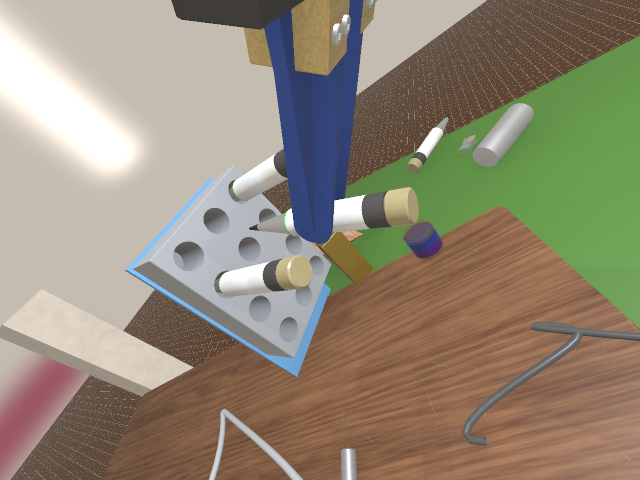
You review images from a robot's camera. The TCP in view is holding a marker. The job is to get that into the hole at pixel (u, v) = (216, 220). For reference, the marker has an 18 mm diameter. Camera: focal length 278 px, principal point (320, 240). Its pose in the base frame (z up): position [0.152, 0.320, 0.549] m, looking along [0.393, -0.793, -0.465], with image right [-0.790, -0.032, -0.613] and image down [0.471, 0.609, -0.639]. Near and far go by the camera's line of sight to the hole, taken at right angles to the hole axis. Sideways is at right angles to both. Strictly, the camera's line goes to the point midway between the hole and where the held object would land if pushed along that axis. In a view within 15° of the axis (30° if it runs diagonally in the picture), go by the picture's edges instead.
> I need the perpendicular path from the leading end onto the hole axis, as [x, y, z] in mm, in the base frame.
[0.9, 2.0, 17.6]
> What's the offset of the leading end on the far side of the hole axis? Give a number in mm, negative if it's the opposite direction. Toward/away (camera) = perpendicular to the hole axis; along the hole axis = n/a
9.5
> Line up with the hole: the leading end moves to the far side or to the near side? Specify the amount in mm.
9.5 mm to the near side
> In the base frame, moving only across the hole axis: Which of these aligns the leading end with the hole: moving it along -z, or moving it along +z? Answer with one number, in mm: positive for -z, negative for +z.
-17.6
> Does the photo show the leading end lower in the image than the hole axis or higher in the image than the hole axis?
lower
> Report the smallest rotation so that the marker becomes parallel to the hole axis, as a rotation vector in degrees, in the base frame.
[4, 9, 1]
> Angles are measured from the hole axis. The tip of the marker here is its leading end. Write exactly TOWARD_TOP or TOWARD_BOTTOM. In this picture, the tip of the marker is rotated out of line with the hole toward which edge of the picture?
TOWARD_TOP
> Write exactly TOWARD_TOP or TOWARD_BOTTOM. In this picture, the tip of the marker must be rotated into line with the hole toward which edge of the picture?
TOWARD_BOTTOM
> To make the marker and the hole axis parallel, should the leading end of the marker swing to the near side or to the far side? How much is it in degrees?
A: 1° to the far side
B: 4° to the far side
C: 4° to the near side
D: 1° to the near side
B
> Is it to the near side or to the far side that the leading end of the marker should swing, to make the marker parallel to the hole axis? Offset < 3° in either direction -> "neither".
far side
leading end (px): (250, 228)
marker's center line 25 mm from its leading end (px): (274, 225)
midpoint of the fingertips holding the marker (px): (319, 226)
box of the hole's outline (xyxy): [203, 207, 229, 234]
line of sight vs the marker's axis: 40°
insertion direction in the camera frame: [-0.71, 0.19, 0.67]
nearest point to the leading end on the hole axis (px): (230, 214)
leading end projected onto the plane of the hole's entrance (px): (236, 234)
